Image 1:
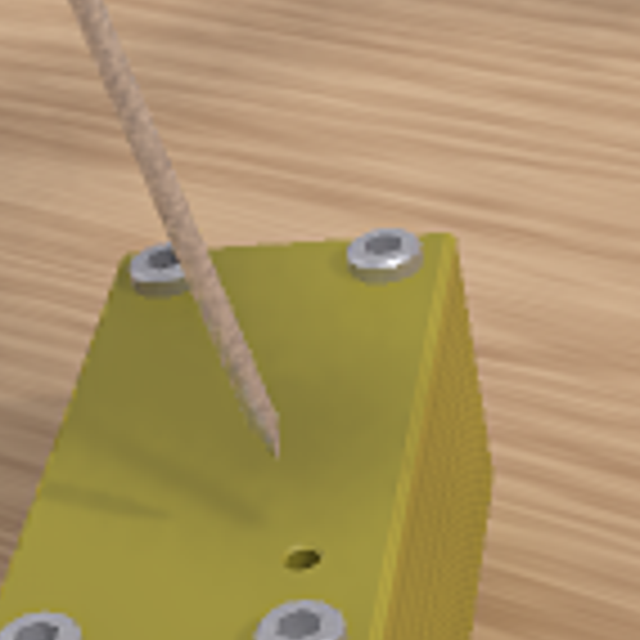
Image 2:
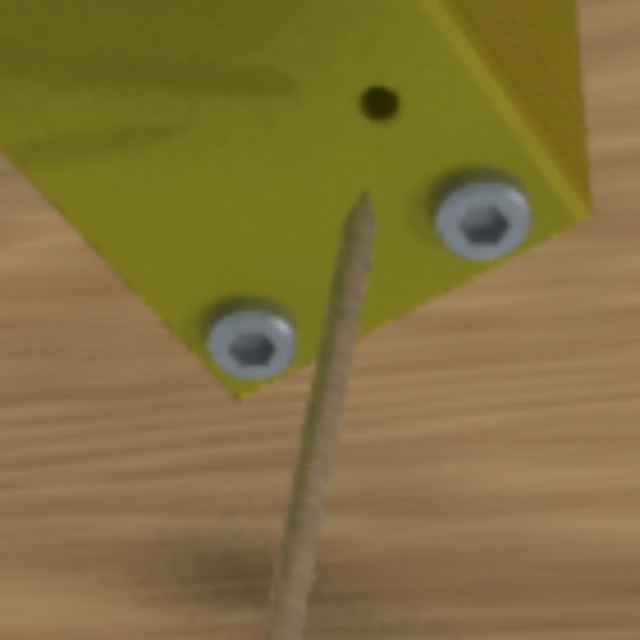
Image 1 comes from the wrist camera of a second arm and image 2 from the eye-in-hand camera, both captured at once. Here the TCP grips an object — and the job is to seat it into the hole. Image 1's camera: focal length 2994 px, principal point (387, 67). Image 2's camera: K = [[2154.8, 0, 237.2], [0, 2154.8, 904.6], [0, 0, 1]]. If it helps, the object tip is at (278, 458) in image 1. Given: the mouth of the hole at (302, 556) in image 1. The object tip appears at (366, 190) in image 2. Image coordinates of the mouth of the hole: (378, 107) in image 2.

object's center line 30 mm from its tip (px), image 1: (135, 120)
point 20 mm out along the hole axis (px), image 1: (258, 334)
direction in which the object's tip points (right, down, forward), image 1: [0.31, 0.84, 0.44]
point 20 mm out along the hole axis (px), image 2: (376, 312)
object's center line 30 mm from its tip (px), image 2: (293, 573)
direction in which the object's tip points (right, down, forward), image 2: [0.17, -0.88, 0.45]
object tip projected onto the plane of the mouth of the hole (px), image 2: (367, 104)
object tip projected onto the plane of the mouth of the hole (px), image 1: (296, 552)

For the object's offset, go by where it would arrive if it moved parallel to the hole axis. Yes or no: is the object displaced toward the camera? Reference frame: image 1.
No

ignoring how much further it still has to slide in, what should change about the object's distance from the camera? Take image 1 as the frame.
make it closer

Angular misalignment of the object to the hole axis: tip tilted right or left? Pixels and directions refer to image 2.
right

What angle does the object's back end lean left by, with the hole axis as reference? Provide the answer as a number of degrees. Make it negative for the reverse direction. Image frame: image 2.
7.4
